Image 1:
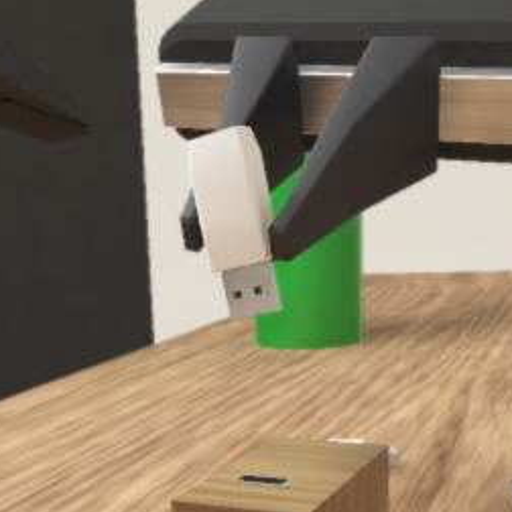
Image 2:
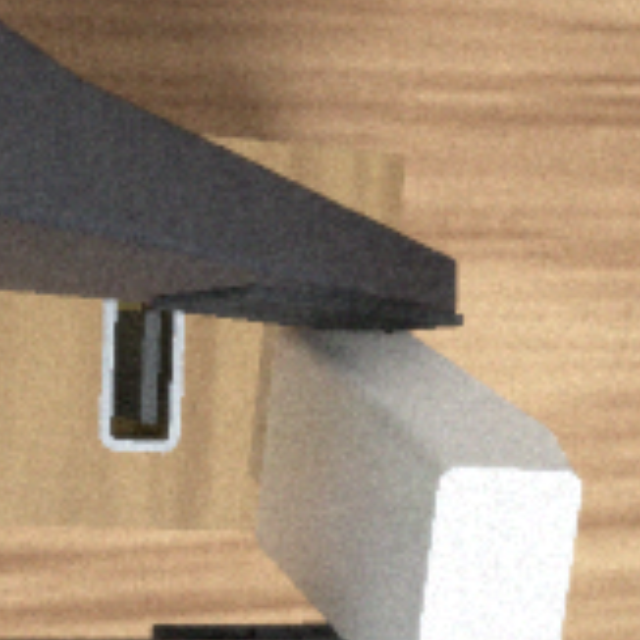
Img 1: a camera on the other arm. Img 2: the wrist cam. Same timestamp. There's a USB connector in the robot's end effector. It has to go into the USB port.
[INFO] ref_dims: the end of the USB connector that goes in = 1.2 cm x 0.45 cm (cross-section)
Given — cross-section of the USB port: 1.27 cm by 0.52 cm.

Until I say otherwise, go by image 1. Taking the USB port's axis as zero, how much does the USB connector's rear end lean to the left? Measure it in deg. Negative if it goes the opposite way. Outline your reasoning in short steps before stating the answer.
Tip at (256, 314)
30 mm back along its center line: (231, 191)
If it were straight, that would be at (252, 187)
The difference has a component of 21.7 px to the left
At about 4.24 px/mm, that's 21.7 / 4.24 = 5.1 mm
Its rear end leans asin(5.1 / 30) = 10° that way, so its tip points to the right
So: +10
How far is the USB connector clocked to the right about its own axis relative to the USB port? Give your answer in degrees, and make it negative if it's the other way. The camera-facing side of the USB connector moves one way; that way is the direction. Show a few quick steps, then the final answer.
Across its tip, its midline runs from (234, 319) to (278, 310)
Matched to the USB port, that would run from (234, 319) to (278, 310)
So it's rolled about 0°
So: 0
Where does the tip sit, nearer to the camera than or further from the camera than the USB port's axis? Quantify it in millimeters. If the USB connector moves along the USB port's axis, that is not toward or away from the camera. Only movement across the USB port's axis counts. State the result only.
0.1 mm further
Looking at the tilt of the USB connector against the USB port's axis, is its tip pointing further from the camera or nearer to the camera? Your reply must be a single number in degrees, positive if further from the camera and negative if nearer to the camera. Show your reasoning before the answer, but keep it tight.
If it were straight, the USB connector would be seen about 83° from end-on
It's seen about 88° from end-on
Its rear end leans 88 - 83 = 5° further from the camera, so its tip points nearer to the camera
So: -5
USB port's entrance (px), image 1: (262, 479)
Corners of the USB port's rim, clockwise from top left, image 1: (234, 480), (243, 474), (289, 479), (281, 484)
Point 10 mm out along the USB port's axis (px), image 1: (261, 441)
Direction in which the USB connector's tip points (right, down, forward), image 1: [0.22, 0.97, 0.13]
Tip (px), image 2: (285, 396)
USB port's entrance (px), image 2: (142, 367)
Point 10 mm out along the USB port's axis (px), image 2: (172, 372)
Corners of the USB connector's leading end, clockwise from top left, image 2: (263, 311), (325, 315), (307, 478), (246, 476)
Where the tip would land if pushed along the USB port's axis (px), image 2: (142, 370)
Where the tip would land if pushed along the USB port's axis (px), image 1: (261, 479)
